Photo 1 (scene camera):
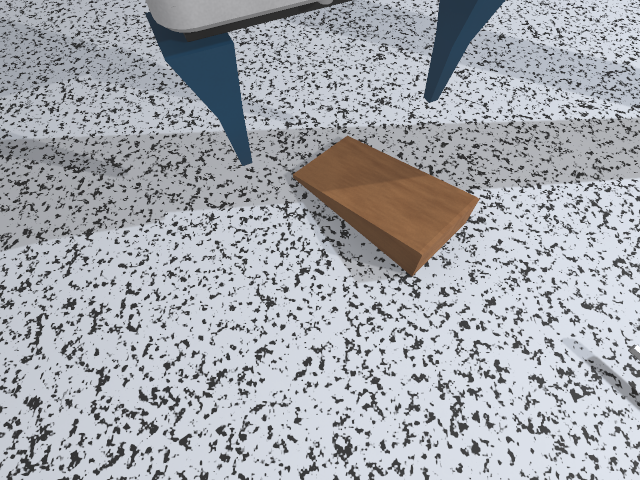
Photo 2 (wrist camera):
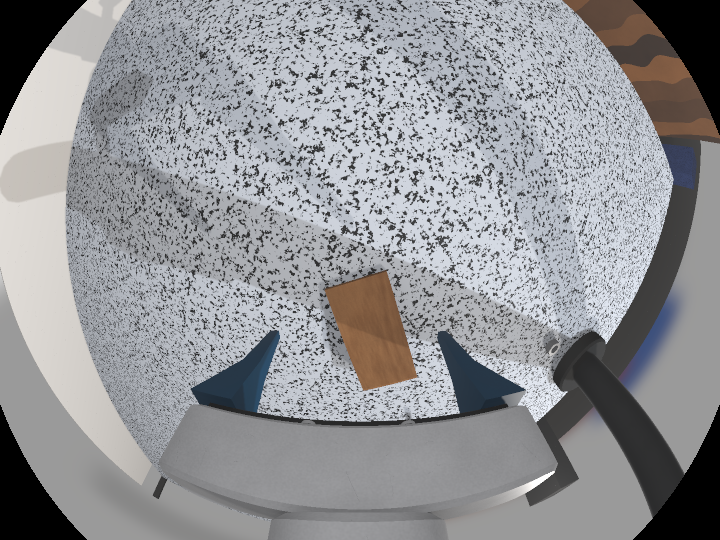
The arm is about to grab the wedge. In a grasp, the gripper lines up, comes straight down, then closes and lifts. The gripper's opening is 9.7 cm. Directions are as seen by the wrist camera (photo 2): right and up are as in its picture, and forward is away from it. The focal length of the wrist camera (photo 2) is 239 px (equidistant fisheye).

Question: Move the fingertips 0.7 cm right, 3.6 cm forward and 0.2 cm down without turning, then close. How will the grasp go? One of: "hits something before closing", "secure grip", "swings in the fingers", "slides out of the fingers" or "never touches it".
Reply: secure grip
